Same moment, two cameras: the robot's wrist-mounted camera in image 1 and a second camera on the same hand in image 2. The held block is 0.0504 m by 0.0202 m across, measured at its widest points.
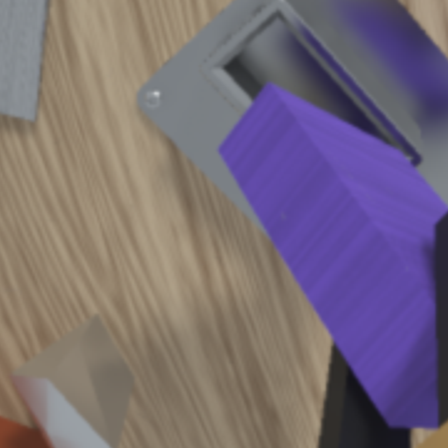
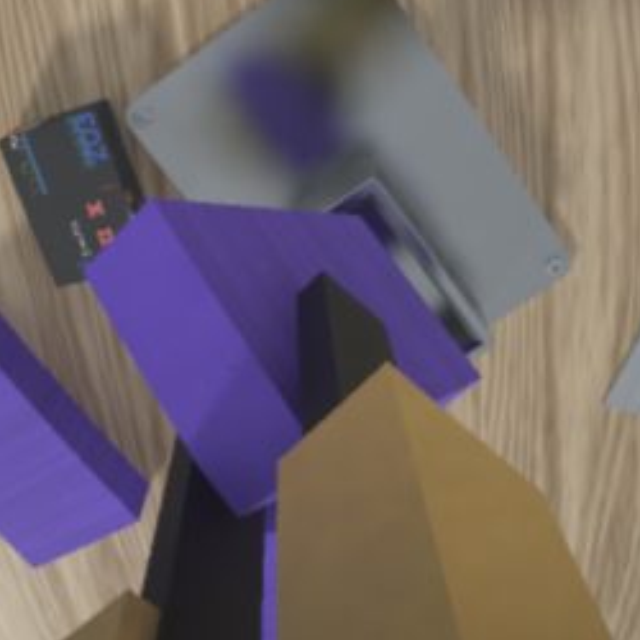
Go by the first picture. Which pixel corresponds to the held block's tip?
(315, 150)
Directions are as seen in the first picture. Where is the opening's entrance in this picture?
(312, 114)
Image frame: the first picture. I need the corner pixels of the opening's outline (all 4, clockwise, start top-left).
(220, 69), (277, 19), (402, 157), (345, 202)
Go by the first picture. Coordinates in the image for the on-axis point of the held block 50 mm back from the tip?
(418, 287)
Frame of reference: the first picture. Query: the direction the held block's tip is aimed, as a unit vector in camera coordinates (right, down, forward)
[-0.52, -0.62, 0.59]
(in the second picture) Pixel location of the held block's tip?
(389, 320)
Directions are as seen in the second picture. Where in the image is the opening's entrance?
(392, 296)
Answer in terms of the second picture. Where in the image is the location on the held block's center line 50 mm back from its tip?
(287, 340)
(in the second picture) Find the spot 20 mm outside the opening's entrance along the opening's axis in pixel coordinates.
(398, 331)
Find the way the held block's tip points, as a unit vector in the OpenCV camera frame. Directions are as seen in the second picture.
[0.51, 0.10, 0.86]
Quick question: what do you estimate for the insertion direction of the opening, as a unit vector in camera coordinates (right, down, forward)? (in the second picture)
[0.05, -0.27, 0.96]
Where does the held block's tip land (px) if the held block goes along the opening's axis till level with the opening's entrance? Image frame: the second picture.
(384, 286)
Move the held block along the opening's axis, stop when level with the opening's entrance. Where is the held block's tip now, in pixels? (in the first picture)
(321, 123)
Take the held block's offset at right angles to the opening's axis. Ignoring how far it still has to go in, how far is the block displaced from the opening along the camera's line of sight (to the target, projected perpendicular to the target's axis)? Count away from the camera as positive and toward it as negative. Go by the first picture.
+2.1 mm
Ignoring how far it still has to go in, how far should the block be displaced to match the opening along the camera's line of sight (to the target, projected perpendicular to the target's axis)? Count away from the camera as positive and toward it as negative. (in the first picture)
-2.1 mm
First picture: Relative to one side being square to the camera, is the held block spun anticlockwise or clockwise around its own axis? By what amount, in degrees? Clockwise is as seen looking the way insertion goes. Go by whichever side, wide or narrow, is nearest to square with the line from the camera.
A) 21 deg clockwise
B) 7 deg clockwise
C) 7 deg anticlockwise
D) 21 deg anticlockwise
D
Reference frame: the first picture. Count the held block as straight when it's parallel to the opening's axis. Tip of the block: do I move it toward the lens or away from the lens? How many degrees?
Away from the lens, 12°
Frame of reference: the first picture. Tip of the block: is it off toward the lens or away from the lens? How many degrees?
Toward the lens, 12°
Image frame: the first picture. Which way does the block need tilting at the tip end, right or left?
Right
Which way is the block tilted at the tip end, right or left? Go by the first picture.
Left
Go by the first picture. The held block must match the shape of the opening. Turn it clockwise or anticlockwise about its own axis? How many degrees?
Clockwise, 9 deg
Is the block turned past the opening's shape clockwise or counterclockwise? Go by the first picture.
counterclockwise
